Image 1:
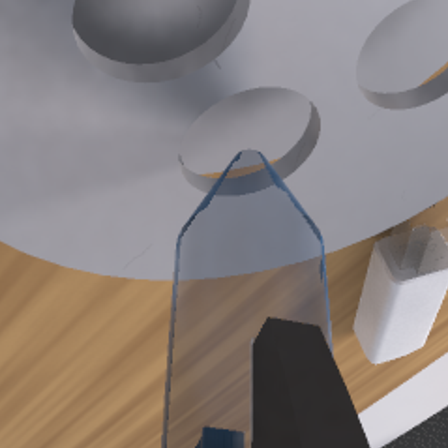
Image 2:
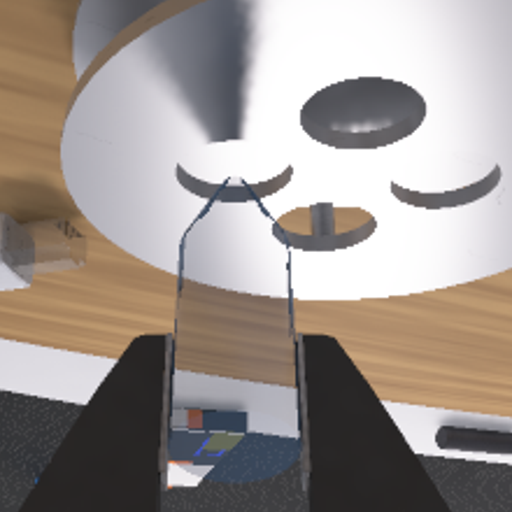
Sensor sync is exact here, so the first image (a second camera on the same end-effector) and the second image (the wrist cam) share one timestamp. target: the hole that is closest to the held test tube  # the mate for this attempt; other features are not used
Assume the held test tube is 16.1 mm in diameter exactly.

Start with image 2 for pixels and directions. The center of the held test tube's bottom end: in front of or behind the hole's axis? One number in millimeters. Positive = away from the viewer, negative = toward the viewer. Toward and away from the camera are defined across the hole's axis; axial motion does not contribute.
-1.2
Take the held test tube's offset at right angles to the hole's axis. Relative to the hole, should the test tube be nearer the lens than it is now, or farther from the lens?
Farther
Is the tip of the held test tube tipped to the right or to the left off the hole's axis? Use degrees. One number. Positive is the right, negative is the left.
0
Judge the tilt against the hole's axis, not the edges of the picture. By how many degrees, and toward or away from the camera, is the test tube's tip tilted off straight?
19 degrees, away from the camera.
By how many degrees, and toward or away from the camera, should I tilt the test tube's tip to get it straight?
19 degrees, toward the camera.
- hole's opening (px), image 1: (251, 144)
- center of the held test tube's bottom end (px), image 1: (249, 161)
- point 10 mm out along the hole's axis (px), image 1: (277, 203)
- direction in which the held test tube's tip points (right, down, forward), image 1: [0.00, -0.74, 0.67]
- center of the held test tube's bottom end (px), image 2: (234, 185)
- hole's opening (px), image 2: (234, 173)
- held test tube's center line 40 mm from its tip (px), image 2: (234, 392)
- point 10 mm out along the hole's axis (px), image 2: (235, 228)
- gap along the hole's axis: 3.1 mm
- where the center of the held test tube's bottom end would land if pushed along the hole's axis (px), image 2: (234, 169)
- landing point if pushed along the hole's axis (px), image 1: (242, 144)
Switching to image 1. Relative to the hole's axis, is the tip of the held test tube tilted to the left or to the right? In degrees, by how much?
right, 16 degrees
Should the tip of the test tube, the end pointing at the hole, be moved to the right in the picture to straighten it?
No
